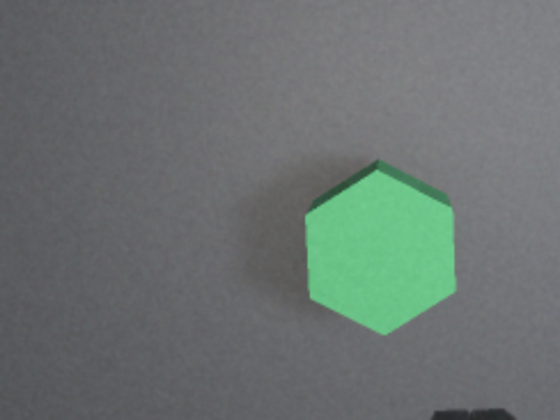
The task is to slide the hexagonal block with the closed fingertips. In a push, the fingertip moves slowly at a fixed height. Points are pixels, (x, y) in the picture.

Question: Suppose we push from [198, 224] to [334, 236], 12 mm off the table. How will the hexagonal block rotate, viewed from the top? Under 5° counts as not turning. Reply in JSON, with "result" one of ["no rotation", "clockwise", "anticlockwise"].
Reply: {"result": "no rotation"}

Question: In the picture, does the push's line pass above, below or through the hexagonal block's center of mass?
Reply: Through it
